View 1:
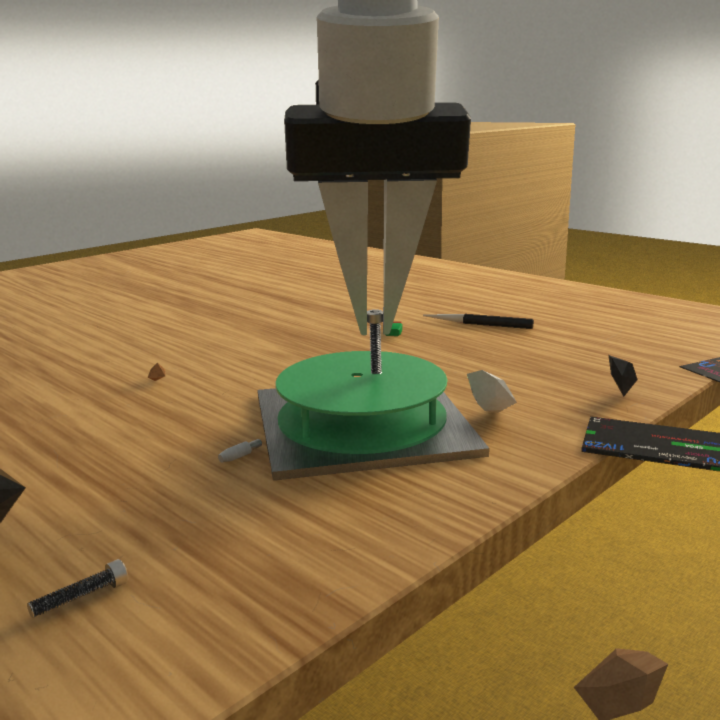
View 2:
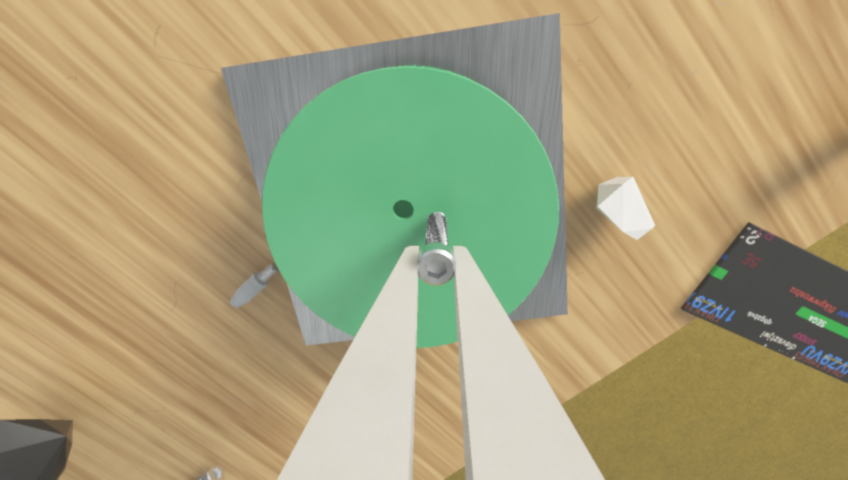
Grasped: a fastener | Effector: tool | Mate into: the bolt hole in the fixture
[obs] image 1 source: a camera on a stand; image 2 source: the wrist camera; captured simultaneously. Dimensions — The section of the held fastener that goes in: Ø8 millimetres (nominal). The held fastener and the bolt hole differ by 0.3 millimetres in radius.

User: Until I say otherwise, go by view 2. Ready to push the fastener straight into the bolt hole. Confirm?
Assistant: No. Shift the fastener 14.0 mm left and 2.4 mm towards the camera. Then push it straight in.
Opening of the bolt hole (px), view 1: [356, 374]
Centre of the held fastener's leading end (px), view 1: [376, 372]
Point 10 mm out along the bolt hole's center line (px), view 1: [356, 361]
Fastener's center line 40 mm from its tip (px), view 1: [374, 319]
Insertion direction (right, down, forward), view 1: [0.02, 0.94, 0.33]
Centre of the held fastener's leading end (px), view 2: [436, 220]
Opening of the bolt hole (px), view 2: [403, 210]
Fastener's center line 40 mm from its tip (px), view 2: [436, 261]
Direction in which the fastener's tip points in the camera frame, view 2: [0.02, -0.39, 0.92]
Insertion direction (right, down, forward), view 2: [0.01, -0.39, 0.92]
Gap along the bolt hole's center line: 2.3 mm
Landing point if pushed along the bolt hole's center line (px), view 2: [436, 218]
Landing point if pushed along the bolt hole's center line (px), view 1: [376, 375]
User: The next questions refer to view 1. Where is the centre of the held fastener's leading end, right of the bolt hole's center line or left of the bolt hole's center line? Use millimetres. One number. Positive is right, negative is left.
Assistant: +13.9
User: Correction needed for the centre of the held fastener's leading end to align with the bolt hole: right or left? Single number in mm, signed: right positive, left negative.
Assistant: -13.9
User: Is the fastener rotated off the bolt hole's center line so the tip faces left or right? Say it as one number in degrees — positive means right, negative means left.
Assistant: +1
